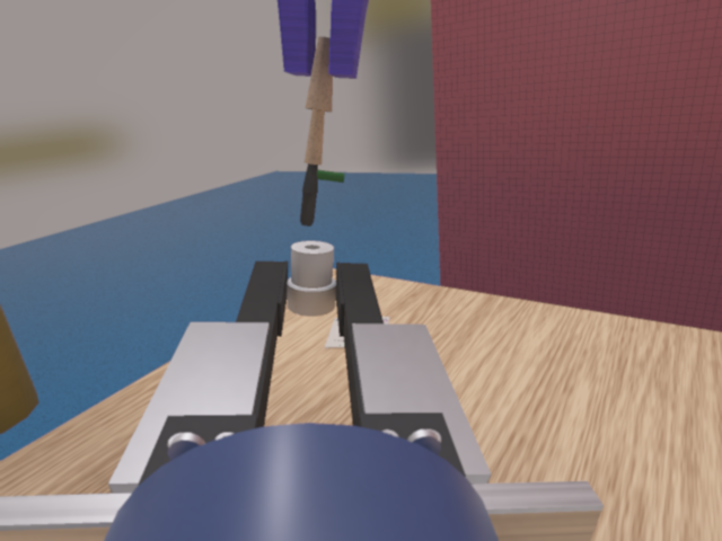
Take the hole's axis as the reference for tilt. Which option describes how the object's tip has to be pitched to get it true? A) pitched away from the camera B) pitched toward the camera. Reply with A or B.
A

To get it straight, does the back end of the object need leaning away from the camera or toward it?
Toward the camera

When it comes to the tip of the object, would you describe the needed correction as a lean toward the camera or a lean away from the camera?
Away

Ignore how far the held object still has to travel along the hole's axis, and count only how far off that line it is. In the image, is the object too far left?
Yes

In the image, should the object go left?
No

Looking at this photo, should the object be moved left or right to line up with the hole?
It should be moved right.

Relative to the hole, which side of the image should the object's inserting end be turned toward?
Right
